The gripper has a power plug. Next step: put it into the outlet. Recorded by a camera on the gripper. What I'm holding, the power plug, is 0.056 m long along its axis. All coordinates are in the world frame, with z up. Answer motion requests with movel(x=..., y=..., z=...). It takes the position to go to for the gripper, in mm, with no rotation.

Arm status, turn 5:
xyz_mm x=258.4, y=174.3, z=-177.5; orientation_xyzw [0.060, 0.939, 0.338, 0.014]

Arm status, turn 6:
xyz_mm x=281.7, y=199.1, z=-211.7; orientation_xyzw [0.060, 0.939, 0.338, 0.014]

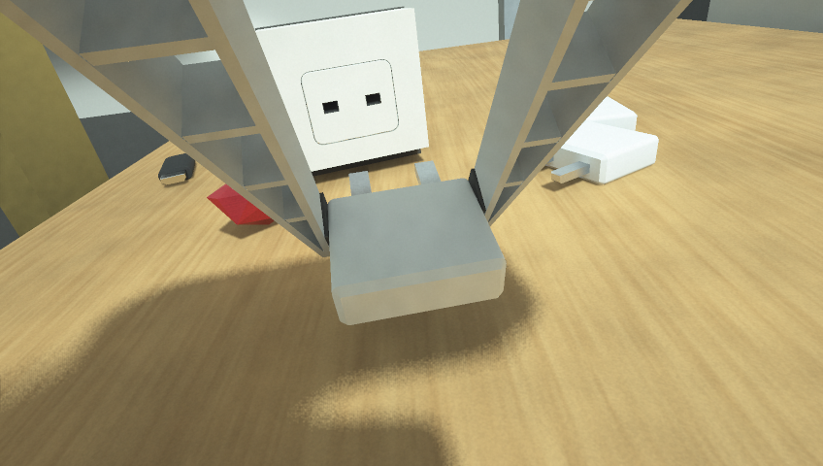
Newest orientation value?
[0.060, 0.939, 0.338, 0.014]
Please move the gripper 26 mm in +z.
movel(x=281.7, y=199.1, z=-185.7)
